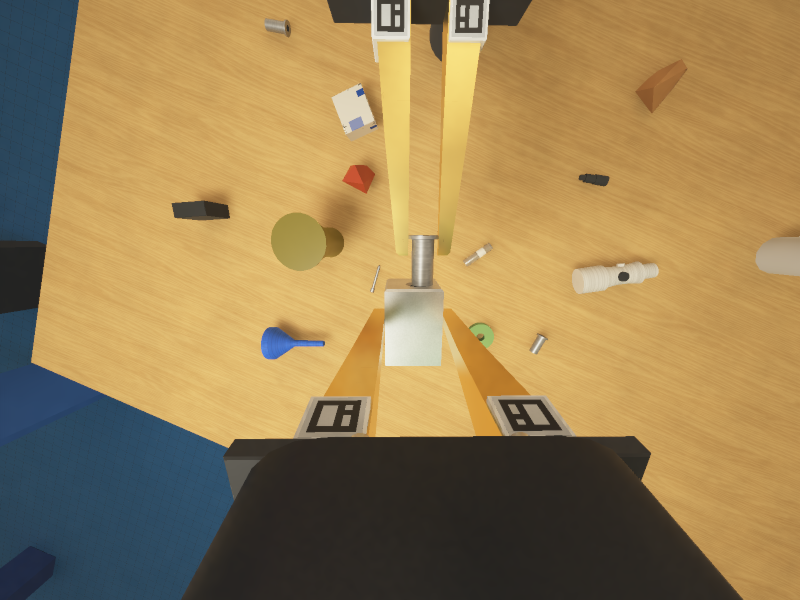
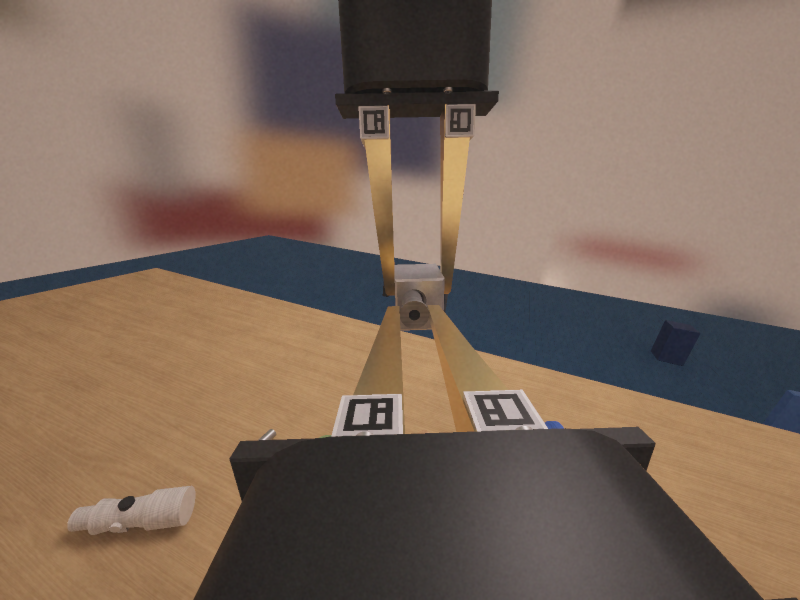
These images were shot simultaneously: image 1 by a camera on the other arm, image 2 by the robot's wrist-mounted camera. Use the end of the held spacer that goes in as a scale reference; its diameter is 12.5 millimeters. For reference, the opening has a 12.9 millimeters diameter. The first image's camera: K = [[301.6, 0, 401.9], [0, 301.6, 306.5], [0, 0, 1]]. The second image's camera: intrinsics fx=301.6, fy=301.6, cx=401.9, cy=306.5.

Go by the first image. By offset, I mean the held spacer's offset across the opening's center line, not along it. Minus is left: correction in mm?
-1.8 mm

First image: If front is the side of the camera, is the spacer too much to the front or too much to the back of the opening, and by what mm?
Too much to the front, 1.2 mm.

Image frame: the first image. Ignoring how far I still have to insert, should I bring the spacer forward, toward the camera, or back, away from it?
I should bring it back.

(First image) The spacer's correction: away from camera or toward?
Away from the camera.
